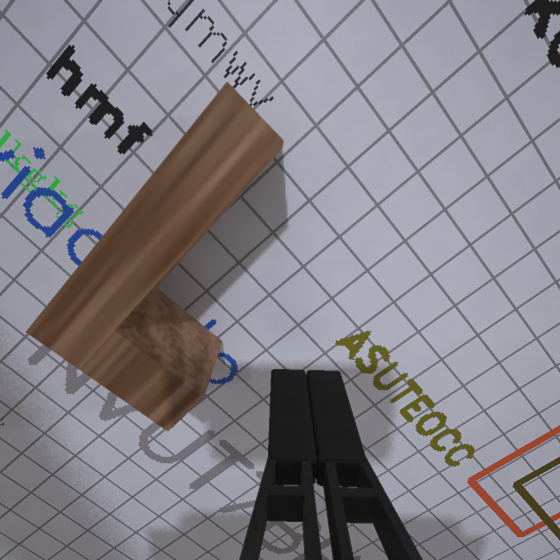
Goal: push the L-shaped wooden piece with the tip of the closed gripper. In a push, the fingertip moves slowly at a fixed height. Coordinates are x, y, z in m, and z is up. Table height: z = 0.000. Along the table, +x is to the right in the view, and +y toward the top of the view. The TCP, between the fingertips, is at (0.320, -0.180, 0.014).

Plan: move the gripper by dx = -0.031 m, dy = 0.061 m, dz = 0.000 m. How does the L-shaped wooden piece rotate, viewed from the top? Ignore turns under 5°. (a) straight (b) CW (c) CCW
c
